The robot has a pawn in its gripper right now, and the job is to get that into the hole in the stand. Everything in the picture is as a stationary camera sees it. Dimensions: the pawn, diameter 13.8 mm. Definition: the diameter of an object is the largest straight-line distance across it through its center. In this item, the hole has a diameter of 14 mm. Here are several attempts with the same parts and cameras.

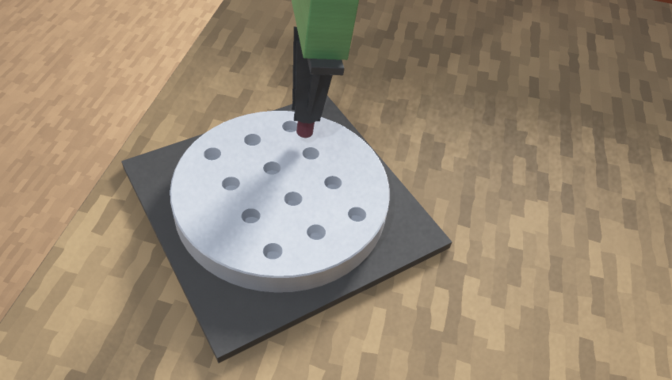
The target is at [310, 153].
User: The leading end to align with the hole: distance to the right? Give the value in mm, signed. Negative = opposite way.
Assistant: 6
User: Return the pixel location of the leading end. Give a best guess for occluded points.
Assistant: [304, 132]

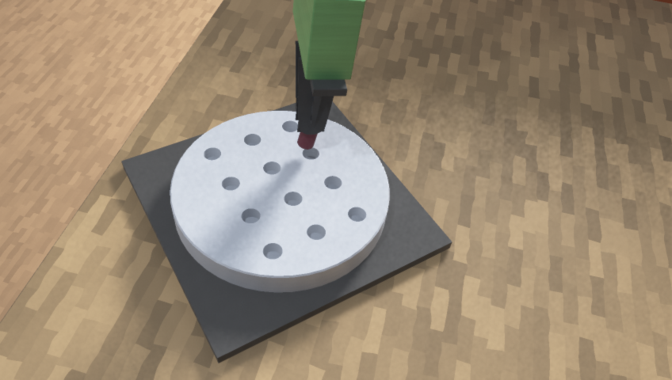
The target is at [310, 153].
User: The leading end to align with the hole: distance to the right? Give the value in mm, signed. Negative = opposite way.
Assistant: 5
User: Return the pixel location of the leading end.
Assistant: [305, 143]

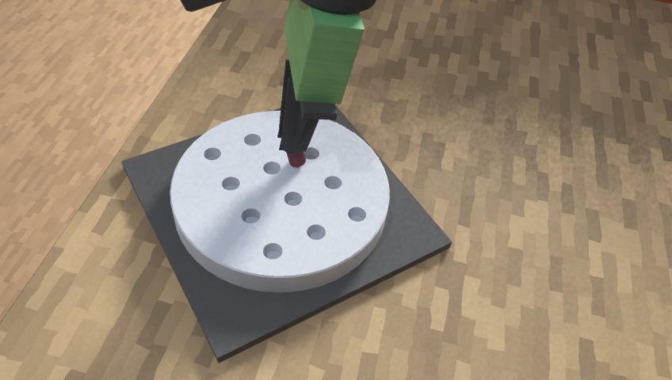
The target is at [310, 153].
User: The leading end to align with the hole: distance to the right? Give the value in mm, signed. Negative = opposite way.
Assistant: 10
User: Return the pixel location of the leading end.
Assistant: [297, 161]

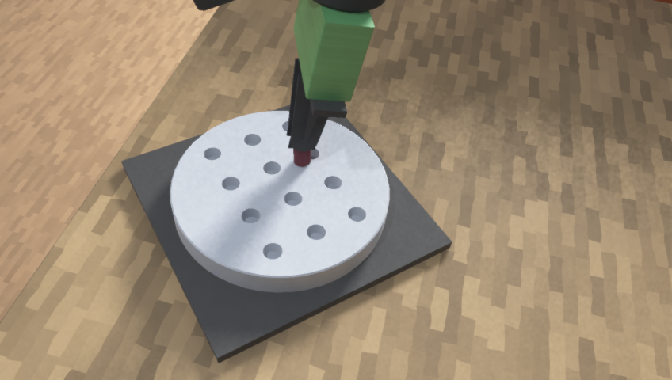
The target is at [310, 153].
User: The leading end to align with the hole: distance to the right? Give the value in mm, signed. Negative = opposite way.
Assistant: 7
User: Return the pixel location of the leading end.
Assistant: [302, 161]
